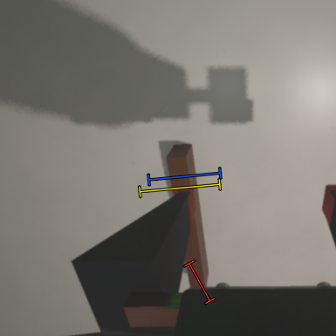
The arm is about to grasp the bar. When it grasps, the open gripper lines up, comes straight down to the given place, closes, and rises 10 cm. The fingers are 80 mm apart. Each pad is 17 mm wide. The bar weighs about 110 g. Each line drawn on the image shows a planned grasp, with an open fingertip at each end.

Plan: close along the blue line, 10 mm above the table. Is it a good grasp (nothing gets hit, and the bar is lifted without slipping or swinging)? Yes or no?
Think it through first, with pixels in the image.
Open fingertips: [148, 179] and [220, 173]
Way in: clear.
The fingers overlap it by 20 mm from their tips.
Width at the pads: 20 mm
Once gripped, the pads press on it head-on.
Weight: about 110 g
Center of mass: [191, 225], 66 mm horizontally from the middle of where it's gripped
The pads can hold that.
Answer: Yes
